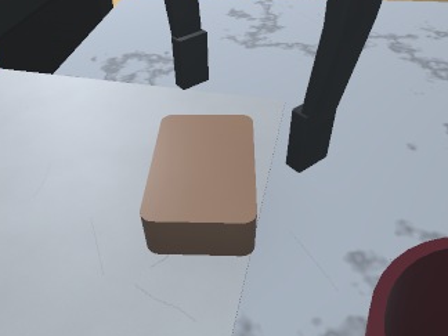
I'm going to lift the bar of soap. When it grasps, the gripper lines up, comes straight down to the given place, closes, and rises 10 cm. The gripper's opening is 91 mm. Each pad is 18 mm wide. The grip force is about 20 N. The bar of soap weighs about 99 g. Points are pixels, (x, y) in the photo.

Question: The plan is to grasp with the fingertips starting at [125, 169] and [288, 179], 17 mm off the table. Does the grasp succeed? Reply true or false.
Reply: true
